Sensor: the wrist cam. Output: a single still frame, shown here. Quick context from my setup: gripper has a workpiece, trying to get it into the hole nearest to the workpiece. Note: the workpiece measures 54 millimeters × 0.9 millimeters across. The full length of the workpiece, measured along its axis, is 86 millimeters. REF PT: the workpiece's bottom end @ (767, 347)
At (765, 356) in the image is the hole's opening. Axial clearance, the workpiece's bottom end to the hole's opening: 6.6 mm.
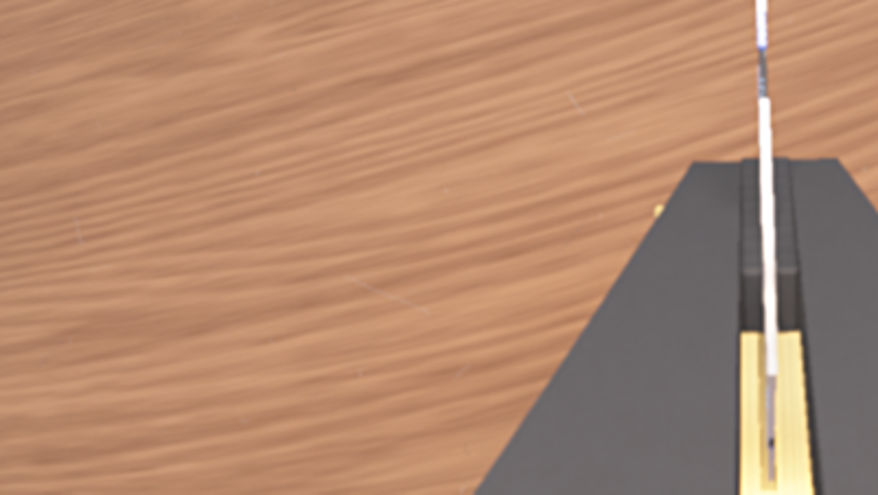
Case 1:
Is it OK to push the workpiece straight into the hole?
Yes. It's lined up and straight, so push it straight in.
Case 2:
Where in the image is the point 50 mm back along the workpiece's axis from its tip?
(766, 255)
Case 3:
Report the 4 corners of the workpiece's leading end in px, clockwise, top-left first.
(761, 229), (766, 229), (773, 474), (768, 474)
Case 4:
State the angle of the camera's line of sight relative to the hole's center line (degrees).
15°
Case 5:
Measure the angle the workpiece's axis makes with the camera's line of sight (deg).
16°
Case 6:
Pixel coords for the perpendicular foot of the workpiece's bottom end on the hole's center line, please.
(765, 348)
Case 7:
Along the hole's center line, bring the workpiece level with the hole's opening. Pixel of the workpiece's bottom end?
(767, 355)
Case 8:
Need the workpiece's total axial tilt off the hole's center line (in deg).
0°
